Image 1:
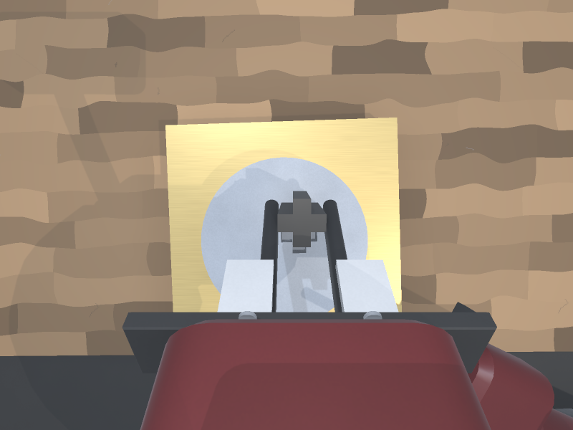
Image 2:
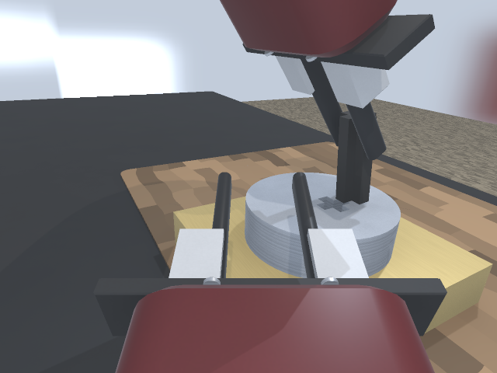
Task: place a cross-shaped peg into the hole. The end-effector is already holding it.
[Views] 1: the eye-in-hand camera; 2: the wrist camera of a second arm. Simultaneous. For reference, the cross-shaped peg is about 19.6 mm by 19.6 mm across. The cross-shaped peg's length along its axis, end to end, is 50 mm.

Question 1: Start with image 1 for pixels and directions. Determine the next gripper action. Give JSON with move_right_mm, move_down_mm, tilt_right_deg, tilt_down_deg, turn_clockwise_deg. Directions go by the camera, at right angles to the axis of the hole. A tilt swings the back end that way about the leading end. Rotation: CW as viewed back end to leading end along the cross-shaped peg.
{"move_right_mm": -0.3, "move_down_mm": 14.1, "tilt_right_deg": 1, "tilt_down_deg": -6, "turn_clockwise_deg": -2}
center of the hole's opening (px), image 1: (298, 235)
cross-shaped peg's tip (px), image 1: (299, 209)
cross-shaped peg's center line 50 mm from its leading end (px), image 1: (302, 223)
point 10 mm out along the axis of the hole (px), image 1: (299, 236)
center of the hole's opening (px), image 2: (333, 203)
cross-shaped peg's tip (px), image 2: (352, 196)
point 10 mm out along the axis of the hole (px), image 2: (335, 188)
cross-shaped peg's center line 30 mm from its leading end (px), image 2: (355, 150)
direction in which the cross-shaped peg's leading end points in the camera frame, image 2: [0.07, 0.90, 0.43]
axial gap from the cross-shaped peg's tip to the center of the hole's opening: 2.1 mm
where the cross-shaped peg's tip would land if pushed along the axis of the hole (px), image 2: (351, 199)
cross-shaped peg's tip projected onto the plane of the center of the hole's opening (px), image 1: (299, 209)

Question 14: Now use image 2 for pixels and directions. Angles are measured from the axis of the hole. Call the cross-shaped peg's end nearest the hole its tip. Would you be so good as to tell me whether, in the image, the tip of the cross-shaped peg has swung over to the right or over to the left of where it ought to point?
It has swung 4° over to the right.

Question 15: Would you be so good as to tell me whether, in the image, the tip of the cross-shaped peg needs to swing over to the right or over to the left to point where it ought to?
It needs to swing 4° over to the left.
